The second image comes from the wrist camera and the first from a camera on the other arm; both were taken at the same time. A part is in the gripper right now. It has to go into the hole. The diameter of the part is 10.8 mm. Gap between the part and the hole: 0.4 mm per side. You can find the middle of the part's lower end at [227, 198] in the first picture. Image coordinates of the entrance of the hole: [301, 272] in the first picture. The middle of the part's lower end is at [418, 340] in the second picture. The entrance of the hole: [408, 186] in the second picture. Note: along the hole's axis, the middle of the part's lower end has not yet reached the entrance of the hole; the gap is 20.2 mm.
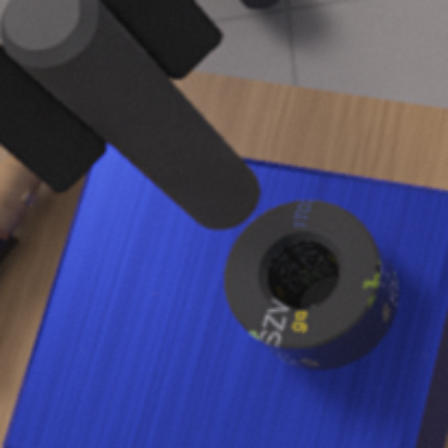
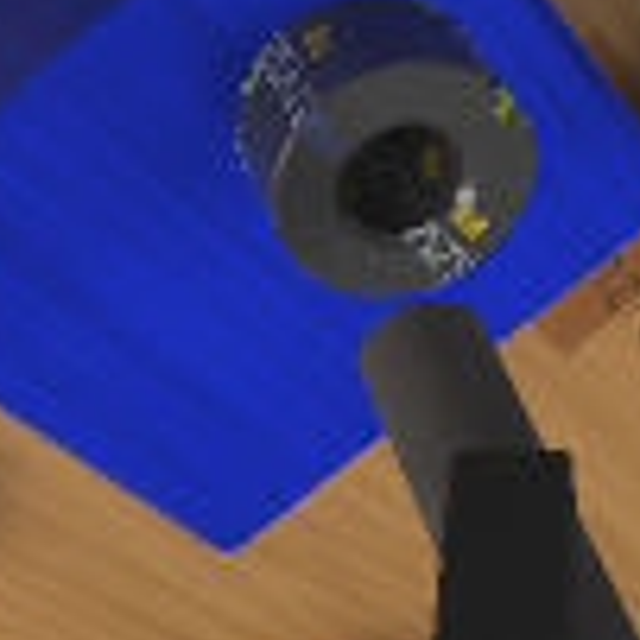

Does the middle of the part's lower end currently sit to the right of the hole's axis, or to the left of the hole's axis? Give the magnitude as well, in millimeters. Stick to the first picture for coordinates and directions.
4.6 mm left

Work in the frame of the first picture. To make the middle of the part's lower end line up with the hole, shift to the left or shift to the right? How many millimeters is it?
4.6 mm right

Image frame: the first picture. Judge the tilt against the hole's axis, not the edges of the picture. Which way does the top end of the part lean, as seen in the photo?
Left

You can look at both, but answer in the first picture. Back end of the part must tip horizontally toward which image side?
Right

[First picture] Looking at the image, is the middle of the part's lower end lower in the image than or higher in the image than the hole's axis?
Higher
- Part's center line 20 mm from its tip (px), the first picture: [162, 134]
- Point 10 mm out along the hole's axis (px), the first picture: [280, 249]
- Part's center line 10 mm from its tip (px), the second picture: [455, 420]
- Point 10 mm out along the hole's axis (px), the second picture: [444, 249]
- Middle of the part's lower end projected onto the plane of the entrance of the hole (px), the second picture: [346, 204]
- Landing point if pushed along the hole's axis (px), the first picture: [274, 250]

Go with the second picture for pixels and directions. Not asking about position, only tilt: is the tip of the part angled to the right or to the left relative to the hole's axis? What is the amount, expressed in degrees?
2° right
